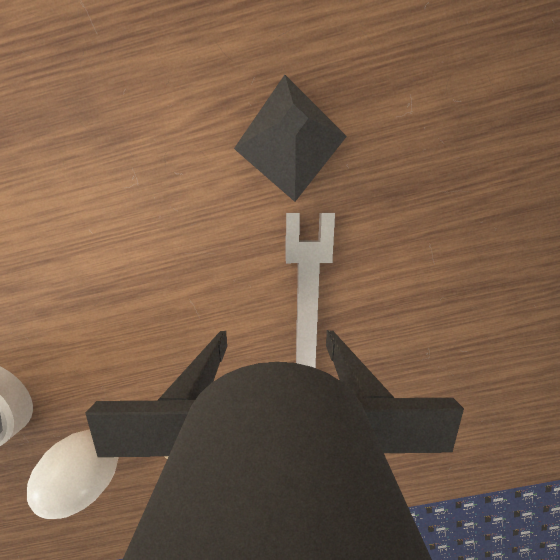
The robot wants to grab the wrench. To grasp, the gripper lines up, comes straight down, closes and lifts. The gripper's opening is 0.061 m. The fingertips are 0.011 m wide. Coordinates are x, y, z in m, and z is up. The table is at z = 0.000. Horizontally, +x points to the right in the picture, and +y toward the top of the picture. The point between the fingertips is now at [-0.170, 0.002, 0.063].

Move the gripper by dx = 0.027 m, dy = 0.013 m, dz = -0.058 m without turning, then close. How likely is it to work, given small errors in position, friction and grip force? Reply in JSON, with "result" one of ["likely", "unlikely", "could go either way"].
{"result": "likely"}
